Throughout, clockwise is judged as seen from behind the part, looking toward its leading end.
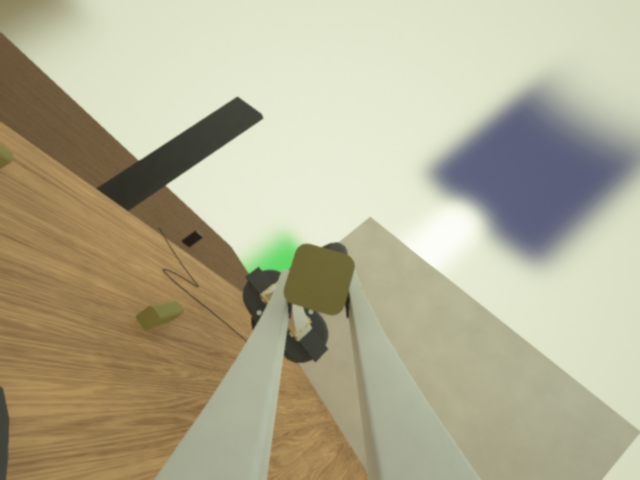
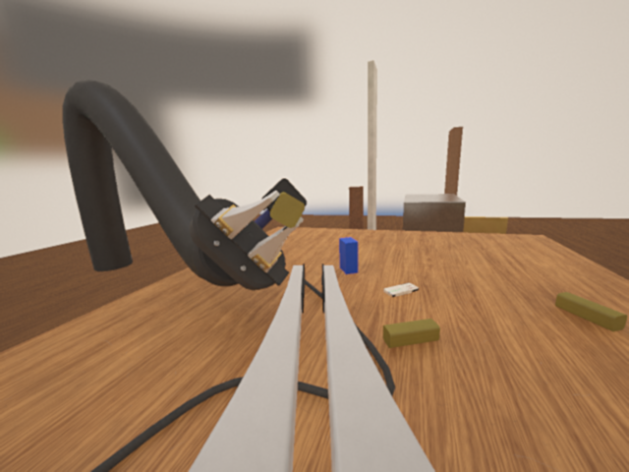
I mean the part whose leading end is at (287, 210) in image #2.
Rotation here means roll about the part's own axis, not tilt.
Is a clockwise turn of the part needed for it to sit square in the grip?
No

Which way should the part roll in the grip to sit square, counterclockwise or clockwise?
Counterclockwise
